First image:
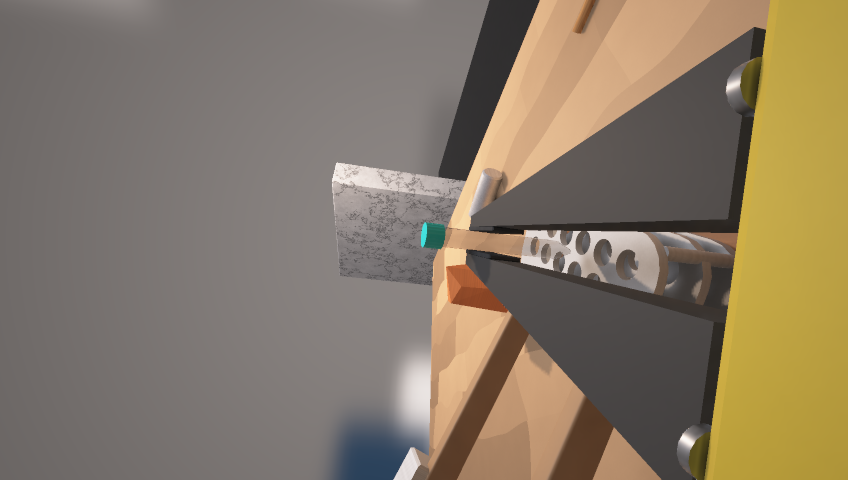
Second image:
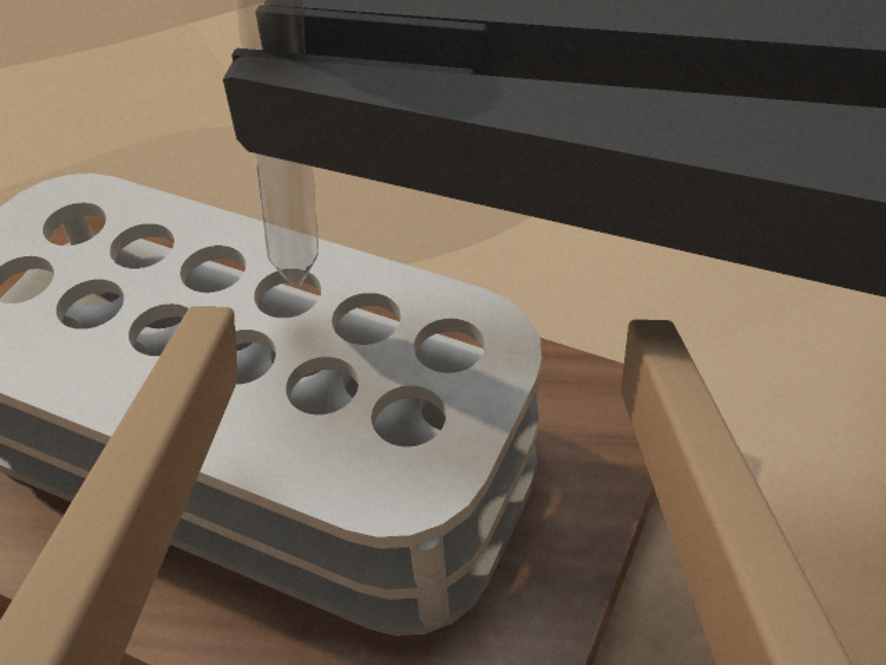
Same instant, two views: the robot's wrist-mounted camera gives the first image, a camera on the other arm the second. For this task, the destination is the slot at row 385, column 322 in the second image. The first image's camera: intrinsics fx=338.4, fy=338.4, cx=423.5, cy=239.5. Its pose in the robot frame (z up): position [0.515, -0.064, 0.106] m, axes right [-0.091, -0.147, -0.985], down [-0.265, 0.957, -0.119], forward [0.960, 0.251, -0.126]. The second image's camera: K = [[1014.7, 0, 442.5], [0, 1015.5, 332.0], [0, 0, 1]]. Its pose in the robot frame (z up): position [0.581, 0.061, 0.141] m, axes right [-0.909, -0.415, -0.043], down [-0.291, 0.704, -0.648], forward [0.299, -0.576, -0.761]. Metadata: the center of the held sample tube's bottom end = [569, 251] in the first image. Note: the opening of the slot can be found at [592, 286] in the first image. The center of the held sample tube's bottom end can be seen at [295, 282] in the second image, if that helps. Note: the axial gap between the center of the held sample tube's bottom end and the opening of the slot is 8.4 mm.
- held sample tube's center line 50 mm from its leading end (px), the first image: [465, 239]
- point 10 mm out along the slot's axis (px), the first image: [570, 283]
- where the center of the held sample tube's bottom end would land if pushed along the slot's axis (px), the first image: [586, 253]
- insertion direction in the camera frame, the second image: [0.04, 0.65, 0.76]
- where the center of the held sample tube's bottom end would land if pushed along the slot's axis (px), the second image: [303, 316]
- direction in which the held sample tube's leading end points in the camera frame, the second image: [-0.05, 0.63, 0.78]
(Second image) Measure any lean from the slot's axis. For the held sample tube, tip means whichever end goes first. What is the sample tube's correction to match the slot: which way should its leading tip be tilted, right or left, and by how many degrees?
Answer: Right, 5 degrees
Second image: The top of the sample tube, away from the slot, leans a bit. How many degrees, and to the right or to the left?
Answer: 5° to the right
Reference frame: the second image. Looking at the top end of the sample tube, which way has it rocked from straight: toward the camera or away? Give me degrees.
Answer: Toward the camera, 3°
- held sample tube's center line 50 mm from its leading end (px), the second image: [270, 17]
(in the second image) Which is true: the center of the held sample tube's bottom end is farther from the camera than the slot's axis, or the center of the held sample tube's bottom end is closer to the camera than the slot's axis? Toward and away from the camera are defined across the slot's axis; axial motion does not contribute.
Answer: farther
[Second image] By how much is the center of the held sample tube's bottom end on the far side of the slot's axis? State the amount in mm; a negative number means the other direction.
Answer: 15
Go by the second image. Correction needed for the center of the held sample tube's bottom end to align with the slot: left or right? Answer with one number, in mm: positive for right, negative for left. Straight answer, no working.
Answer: 1
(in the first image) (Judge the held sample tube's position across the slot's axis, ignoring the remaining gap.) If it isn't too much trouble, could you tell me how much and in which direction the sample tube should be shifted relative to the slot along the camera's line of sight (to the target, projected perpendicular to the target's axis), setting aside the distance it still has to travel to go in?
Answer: 6 mm toward the camera
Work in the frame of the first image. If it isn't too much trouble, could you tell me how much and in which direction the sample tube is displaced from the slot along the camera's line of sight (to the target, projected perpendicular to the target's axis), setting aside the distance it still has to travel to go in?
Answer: 6 mm away from the camera
